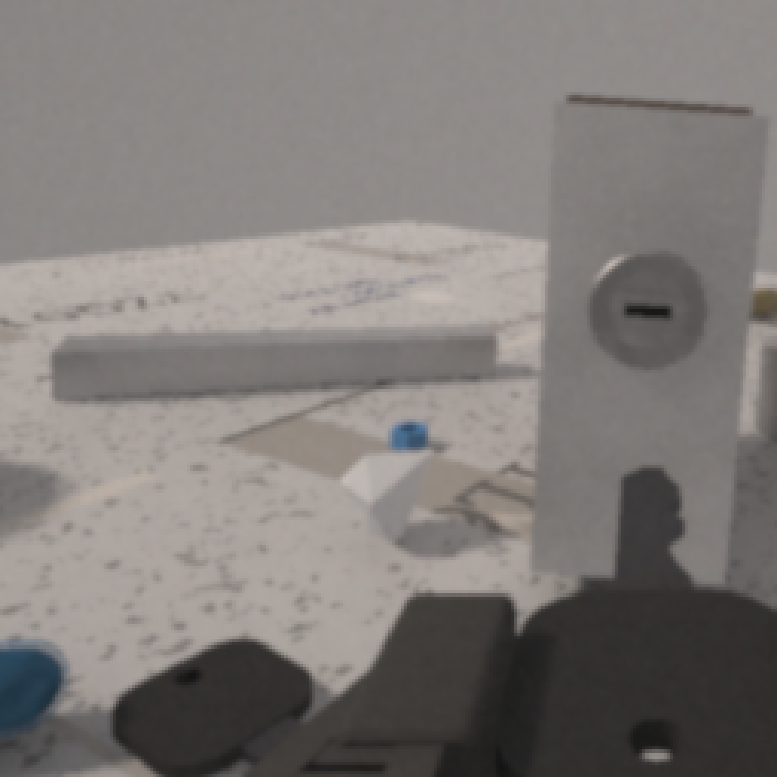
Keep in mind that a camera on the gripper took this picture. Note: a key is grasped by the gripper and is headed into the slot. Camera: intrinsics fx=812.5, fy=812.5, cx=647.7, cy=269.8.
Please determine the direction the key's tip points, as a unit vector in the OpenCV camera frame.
[0.00, -0.17, 0.98]
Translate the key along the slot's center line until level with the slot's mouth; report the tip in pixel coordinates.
x=652, y=375
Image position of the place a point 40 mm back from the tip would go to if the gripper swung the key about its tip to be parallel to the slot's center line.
x=655, y=676
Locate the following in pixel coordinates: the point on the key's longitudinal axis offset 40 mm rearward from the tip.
x=655, y=676
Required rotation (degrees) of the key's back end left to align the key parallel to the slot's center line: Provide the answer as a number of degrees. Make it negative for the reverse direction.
0
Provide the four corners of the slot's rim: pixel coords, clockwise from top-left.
x=625, y=303, x=672, y=306, x=671, y=319, x=624, y=316
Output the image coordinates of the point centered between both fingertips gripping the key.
x=654, y=648
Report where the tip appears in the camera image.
x=653, y=473
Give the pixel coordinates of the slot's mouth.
x=648, y=311
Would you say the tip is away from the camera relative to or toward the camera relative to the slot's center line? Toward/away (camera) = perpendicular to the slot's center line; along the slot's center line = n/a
Away
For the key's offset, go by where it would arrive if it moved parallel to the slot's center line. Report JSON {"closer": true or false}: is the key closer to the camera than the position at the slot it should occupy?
{"closer": false}
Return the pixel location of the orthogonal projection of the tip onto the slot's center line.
x=647, y=385
